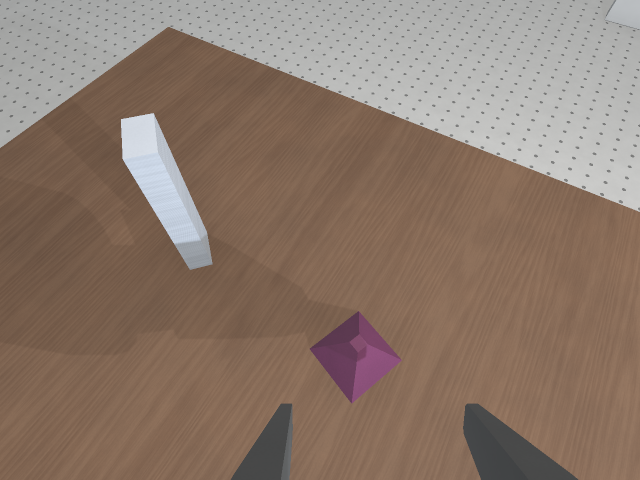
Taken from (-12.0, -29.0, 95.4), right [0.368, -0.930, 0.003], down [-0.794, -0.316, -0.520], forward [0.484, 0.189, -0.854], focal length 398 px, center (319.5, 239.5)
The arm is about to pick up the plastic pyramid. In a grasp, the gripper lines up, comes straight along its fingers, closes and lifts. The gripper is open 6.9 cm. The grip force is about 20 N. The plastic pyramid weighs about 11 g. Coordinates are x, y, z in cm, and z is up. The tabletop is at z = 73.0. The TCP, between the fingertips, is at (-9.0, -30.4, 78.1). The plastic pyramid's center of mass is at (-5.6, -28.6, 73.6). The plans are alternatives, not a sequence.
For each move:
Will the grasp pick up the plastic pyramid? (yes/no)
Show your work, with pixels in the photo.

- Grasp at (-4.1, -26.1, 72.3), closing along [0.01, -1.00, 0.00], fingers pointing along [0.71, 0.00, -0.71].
Open fingertips: (271, 300) and (378, 340)
Their height above the table: -0.7 cm
Way in: a finger hits the plastic pyramid at (369, 370).
Answer: no

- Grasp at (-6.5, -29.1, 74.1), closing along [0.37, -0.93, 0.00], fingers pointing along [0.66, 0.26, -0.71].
Open fingertips: (294, 369) and (425, 369)
Their height above the table: 1.1 cm
Way in: clear.
The fingers overlap it by 0.3 cm from their tips.
They meet a corner or a slope.
That's too steep for friction to hold.
Answer: no
